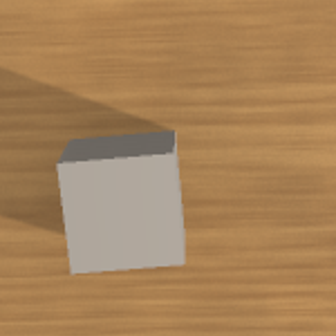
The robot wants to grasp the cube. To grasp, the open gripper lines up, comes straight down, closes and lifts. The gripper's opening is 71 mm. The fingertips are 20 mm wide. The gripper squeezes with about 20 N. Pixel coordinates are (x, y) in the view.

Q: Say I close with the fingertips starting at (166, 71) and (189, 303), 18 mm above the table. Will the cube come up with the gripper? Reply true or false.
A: true
